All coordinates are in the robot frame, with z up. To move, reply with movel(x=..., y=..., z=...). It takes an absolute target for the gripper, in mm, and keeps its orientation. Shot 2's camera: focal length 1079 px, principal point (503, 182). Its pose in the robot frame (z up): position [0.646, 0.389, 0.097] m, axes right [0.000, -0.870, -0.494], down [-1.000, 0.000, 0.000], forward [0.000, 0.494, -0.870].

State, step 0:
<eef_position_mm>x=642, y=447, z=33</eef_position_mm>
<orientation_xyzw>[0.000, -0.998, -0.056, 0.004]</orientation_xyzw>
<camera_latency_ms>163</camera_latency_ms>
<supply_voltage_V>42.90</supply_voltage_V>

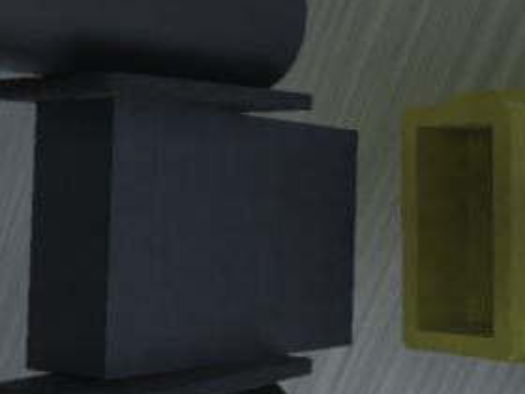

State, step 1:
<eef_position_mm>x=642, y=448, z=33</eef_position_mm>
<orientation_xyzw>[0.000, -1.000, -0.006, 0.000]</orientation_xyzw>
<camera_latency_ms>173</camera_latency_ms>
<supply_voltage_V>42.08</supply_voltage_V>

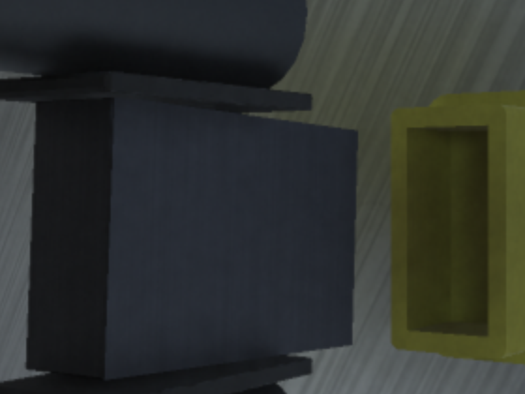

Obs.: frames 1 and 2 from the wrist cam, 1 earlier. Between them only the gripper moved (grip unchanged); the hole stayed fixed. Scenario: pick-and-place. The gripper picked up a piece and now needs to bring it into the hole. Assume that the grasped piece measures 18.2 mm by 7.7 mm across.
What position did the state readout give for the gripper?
x=642, y=448, z=33

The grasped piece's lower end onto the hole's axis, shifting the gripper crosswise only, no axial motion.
movel(x=642, y=443, z=33)
